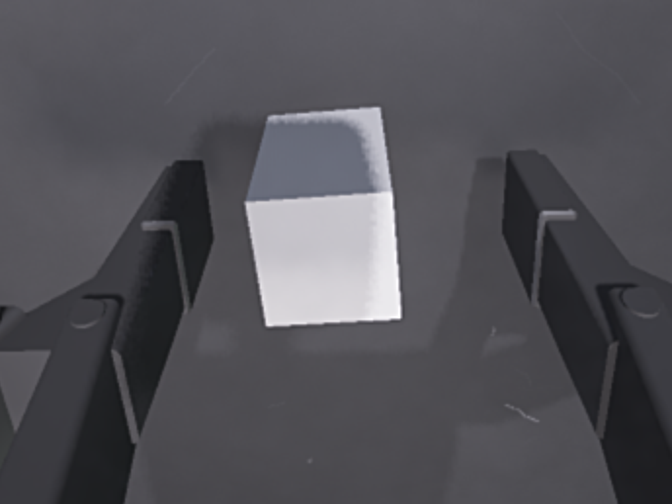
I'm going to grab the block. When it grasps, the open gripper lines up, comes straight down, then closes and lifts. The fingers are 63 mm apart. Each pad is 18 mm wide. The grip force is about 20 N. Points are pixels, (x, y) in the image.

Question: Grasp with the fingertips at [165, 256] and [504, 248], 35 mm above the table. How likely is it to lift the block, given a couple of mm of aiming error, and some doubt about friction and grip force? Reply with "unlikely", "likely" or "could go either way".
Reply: could go either way
